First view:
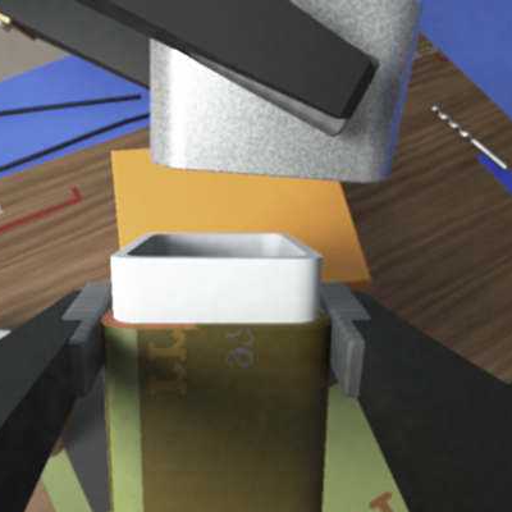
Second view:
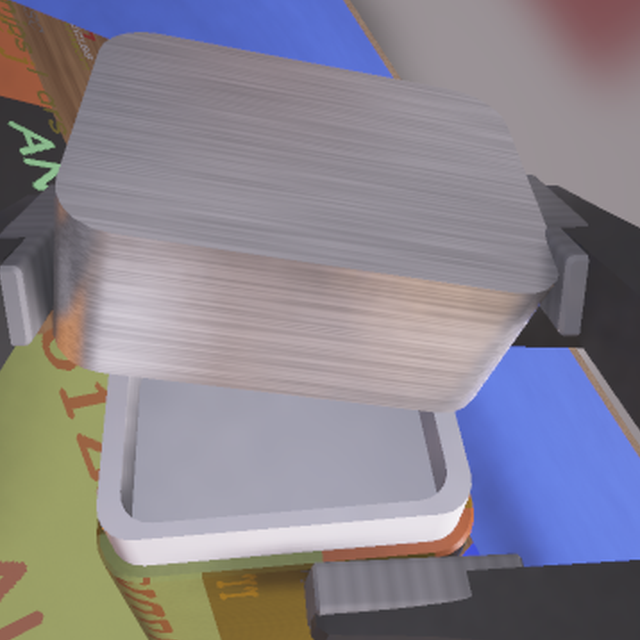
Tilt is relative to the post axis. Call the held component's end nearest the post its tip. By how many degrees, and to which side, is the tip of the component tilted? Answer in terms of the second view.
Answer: 14° to the left

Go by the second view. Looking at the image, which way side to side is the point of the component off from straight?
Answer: Left

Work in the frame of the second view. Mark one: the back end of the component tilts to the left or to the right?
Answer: right

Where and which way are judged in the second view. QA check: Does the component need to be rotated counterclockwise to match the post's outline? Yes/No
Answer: Yes

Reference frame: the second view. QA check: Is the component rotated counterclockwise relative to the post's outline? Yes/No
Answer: No

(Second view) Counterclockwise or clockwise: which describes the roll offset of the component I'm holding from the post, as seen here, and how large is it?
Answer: Clockwise, 4°.

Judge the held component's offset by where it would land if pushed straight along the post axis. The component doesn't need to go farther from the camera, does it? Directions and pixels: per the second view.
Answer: No, it doesn't.

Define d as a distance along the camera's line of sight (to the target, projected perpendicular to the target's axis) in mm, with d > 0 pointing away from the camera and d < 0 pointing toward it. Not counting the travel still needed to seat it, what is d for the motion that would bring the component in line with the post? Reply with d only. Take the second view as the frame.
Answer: -10.3

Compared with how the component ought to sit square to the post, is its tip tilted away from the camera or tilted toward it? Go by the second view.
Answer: Toward it

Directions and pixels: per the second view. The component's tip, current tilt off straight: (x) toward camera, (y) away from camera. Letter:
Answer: x

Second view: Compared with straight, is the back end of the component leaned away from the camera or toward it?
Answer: Away from the camera
